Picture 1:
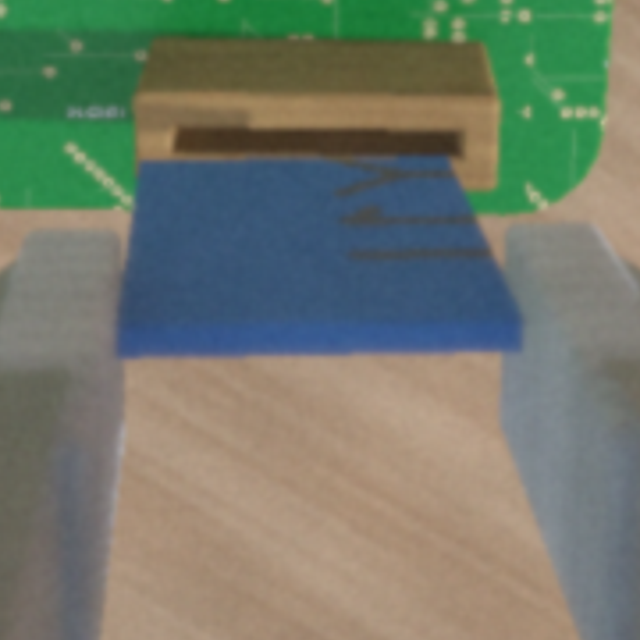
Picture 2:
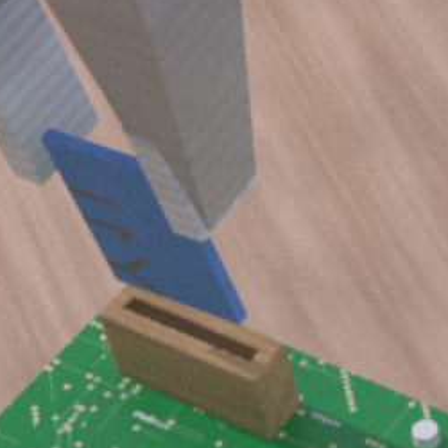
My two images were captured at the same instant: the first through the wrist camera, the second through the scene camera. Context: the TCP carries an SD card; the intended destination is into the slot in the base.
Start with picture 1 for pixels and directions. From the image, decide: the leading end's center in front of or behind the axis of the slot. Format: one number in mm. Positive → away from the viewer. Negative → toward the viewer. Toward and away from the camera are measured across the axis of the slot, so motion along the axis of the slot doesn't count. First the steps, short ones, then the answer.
Picture 1: leading end at [294, 170], slot at [315, 143]
Picture 2: leading end at [181, 298], slot at [190, 327]
Let g be the gap along the axis, d the offset away from picture 1's camera, and s the offset to the right in picture 1
s ≈ -1.6 mm
In picture 1 it looks 2.2 mm out along the axis: 0.4 g + 0.92 d + 0.01 s = 2.2
In picture 2 it looks 4.6 mm out along the axis: 0.71 g + 0.44 d + 0.55 s = 4.6
Solving: g = 8.5 mm, d = -1.3 mm
Final answer: -1.3

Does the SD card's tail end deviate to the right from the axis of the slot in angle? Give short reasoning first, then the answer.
Leading end at [294, 170]
30 mm back along its center line: [318, 326]
If it were straight, that would be at [283, 376]
The difference has a component of 33.5 px to the right
At about 16.63 px/mm, that's 33.5 / 16.63 = 2.0 mm
Its tail end leans asin(2.0 / 30) = 4° that way, so its leading end points to the left
Final answer: yes

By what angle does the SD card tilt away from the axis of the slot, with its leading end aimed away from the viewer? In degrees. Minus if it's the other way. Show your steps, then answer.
If it were straight, the SD card would be seen about 24° from end-on
It's seen about 18° from end-on
Its tail end leans 24 - 18 = 6° toward the viewer, so its leading end points away from the viewer
Final answer: 6
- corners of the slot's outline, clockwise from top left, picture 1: [169, 127], [462, 131], [461, 158], [170, 155]
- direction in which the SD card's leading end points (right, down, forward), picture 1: [-0.04, -0.18, 0.98]
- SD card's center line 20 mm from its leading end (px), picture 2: [136, 209]
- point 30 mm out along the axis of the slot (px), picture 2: [148, 186]
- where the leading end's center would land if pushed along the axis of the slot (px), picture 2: [193, 337]
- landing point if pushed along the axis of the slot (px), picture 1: [296, 127]

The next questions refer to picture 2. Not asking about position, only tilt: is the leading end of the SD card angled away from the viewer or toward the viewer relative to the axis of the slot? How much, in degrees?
1 degree away
